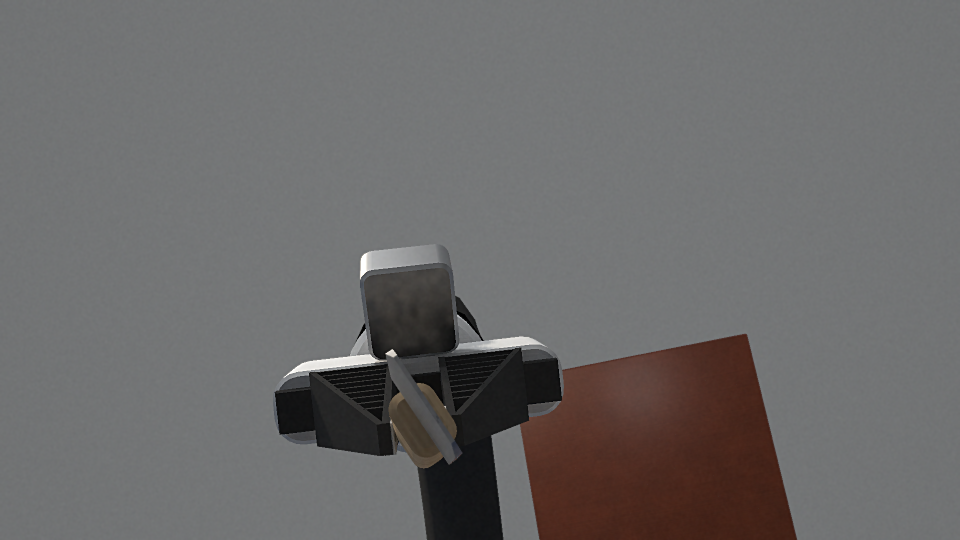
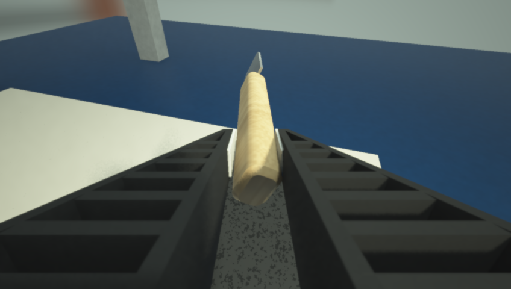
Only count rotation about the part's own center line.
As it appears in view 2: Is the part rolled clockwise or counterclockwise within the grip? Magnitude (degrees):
28° clockwise
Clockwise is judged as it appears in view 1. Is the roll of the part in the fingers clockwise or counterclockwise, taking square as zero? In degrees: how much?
28° counterclockwise
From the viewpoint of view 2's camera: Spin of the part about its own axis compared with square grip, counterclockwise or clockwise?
clockwise
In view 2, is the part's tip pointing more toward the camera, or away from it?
away
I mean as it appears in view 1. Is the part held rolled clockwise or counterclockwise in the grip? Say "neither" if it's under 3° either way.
counterclockwise
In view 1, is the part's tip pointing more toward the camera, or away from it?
toward
